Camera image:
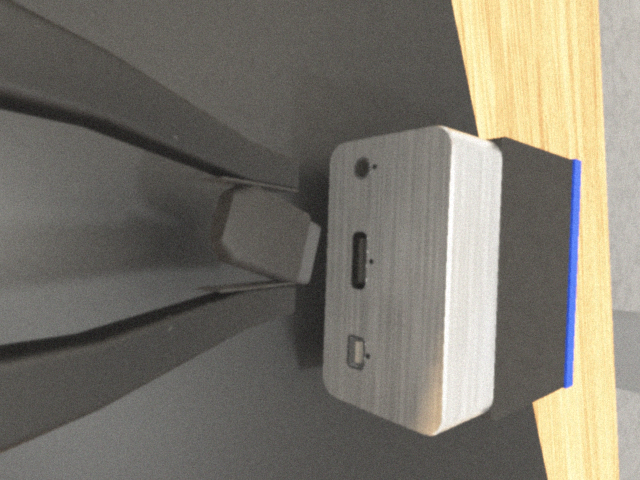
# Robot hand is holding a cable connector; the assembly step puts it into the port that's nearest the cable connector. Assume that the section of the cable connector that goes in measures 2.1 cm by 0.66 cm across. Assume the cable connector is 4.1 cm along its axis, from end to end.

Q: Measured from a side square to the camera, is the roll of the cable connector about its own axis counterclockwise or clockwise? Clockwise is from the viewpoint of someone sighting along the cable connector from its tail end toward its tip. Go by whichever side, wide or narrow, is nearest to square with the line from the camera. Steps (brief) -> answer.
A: Across its tip, its midline runs from [301, 283] to [314, 225]
Square to the camera, that would run from [295, 282] to [320, 226]
So it's rolled about 15° counterclockwise
=> counterclockwise
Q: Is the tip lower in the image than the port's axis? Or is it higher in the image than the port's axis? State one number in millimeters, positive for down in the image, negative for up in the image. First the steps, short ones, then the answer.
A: Tip at [308, 254], port at [359, 260]
Gap along the axis ≈ 25.4 mm
Pushed straight in, it lands at [359, 254]
Its miss has a component of 6.5 px up in the image
Scale that way ≈ 2.61 px/mm
Offset = 6.5 / 2.61 = 2.5 mm
=> -2.5
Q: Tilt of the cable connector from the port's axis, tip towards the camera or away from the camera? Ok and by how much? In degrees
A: 13° away
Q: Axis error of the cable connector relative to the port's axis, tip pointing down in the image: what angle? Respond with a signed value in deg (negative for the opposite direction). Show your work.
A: Tip at [308, 254]
30 mm back along its center line: [249, 227]
If it were straight, that would be at [232, 254]
The difference has a component of 25.8 px up in the image
At about 3.34 px/mm, that's 25.8 / 3.34 = 7.7 mm
Its tail end leans asin(7.7 / 30) = 15° that way, so its tip points down in the image
=> 15
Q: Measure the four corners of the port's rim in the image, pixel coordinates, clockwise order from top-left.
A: [353, 231], [367, 232], [365, 290], [351, 287]
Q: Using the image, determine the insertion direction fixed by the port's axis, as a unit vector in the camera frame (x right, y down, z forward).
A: [0.75, 0.02, 0.66]
